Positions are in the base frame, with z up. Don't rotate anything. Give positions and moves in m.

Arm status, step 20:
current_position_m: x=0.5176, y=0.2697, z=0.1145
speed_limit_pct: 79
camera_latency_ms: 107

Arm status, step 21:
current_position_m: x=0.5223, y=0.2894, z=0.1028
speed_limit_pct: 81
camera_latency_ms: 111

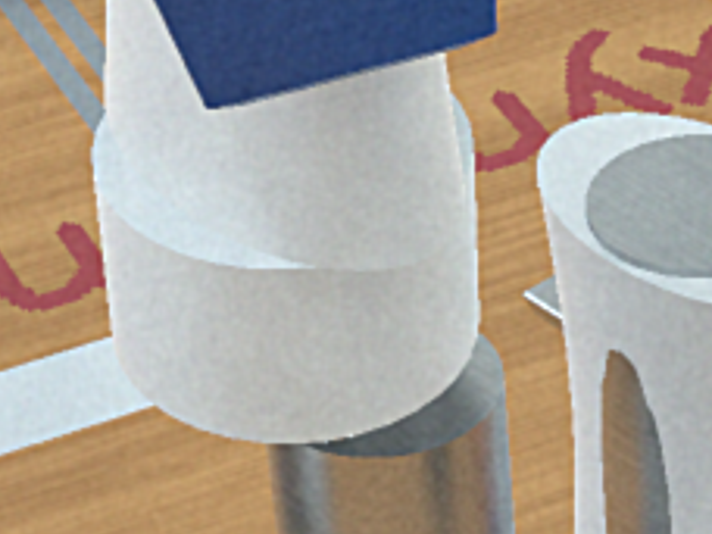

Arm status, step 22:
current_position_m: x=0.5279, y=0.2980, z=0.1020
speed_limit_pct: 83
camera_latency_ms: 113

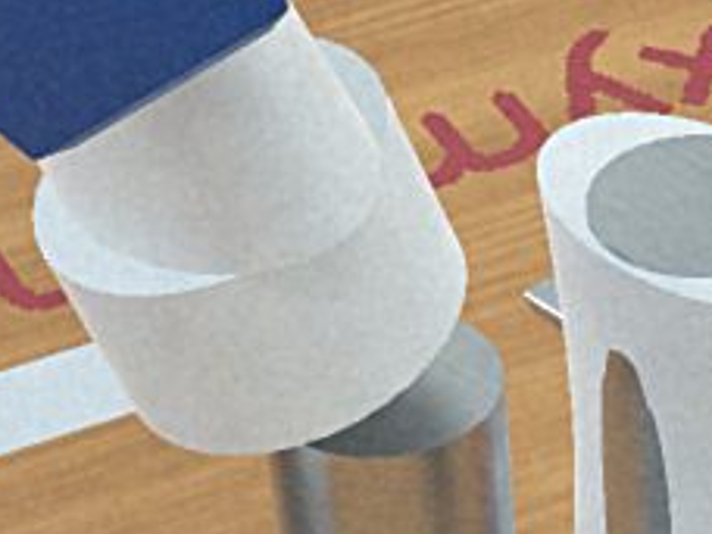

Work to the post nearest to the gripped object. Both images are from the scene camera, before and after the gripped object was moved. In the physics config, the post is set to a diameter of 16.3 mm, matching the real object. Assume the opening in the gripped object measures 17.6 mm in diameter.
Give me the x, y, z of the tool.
x=0.5279, y=0.2980, z=0.1020

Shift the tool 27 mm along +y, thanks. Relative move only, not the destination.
x=0.0000, y=0.0270, z=0.0000

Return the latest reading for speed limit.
83%
